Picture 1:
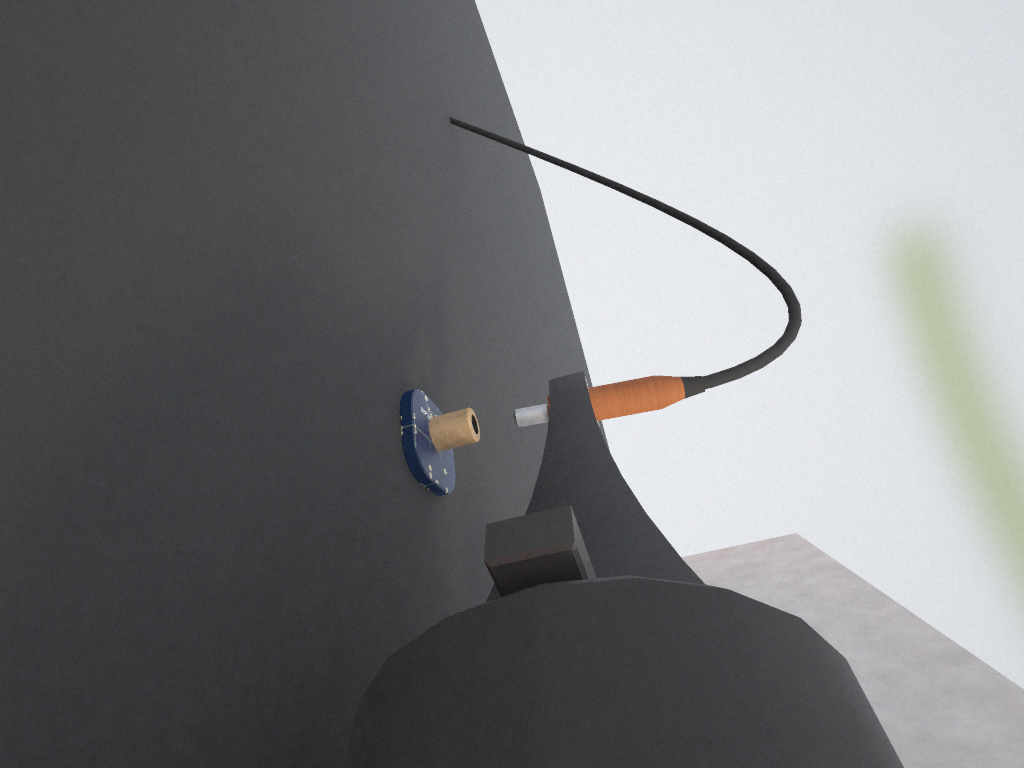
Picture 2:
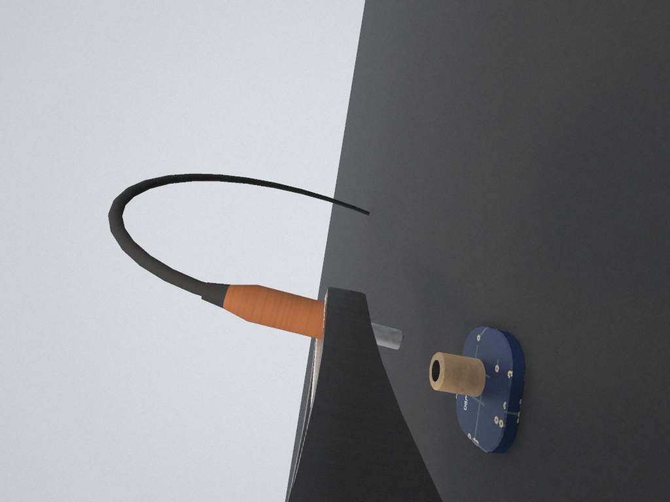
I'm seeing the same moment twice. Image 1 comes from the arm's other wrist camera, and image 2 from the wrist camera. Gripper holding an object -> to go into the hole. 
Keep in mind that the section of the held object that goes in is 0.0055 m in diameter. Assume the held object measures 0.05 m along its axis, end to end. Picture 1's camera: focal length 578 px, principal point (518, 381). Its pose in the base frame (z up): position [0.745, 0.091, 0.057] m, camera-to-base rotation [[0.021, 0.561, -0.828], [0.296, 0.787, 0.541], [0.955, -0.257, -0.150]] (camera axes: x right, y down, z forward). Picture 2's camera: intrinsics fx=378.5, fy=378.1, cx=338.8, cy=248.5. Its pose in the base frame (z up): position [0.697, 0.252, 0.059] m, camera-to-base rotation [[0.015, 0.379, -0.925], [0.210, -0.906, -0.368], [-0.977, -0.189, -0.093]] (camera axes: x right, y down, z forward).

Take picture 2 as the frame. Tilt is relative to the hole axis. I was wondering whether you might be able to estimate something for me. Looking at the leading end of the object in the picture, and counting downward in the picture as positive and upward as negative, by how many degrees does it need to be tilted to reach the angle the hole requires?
-4°

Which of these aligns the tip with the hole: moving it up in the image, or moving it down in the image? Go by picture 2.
Down

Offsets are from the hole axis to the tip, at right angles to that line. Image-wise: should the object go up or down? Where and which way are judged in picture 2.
Down

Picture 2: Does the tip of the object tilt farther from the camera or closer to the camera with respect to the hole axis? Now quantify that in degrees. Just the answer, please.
Farther, 3°

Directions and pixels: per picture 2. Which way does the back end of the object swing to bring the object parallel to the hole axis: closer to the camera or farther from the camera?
Farther

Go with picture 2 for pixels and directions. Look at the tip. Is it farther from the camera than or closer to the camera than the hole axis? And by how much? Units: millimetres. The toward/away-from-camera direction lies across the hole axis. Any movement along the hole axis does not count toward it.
Farther, 0.7 mm

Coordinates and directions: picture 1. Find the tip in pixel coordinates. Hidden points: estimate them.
(514, 418)

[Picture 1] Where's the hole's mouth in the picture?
(474, 424)

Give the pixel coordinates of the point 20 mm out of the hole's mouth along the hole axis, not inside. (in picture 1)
(540, 407)

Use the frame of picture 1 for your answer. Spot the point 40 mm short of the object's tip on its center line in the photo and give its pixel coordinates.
(648, 394)

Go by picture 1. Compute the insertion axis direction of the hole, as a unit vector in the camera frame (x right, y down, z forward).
[-0.95, 0.26, 0.15]

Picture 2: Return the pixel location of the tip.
(401, 340)

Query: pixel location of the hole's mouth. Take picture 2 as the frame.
(435, 370)

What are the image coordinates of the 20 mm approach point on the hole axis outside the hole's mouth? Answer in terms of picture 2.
(366, 359)

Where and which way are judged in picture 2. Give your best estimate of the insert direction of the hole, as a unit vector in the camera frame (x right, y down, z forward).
[0.98, 0.19, 0.09]

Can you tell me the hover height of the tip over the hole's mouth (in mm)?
10.7 mm

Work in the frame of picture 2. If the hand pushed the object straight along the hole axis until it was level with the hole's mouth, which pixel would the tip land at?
(437, 346)

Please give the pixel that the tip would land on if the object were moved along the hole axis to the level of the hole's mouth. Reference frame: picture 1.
(480, 427)

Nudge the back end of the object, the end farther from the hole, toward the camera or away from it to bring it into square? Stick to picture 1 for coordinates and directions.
Toward the camera
